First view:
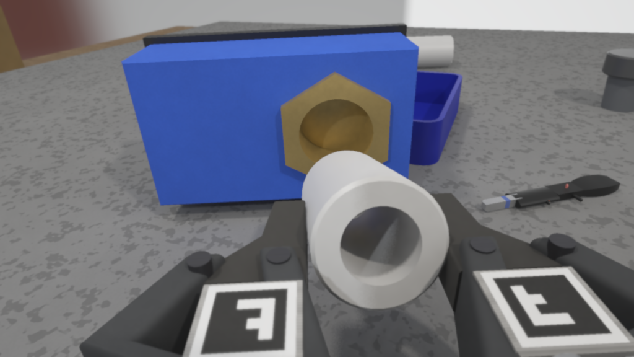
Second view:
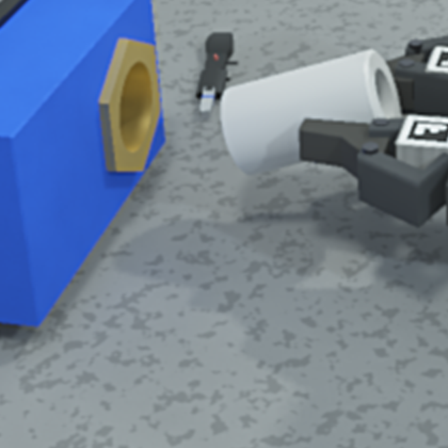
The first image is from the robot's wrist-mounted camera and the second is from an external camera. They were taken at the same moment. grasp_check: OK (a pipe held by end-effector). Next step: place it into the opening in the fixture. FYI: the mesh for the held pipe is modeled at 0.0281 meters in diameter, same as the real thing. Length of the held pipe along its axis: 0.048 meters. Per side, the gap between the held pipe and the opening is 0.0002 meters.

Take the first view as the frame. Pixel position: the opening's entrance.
[336, 135]
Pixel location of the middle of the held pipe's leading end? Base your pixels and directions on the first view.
[346, 195]
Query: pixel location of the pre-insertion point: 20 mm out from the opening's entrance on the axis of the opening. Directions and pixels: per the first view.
[340, 158]
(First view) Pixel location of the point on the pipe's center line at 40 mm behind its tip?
[372, 234]
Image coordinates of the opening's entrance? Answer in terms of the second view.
[136, 106]
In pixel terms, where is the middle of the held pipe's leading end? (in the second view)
[241, 131]
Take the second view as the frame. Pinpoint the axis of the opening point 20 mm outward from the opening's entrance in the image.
[197, 111]
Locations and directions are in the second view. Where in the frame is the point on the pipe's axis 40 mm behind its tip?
[360, 100]
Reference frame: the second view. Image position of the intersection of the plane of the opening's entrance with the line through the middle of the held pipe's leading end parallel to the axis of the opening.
[138, 122]
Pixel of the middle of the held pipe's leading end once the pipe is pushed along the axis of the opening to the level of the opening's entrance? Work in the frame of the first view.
[337, 149]
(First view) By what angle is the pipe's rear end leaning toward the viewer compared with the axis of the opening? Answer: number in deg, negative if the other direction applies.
18
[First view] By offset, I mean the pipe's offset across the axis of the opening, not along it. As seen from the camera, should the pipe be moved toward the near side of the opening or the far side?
near
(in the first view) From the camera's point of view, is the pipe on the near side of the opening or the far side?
The far side.
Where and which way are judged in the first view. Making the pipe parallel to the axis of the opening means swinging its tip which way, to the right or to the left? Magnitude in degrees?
right, 6°
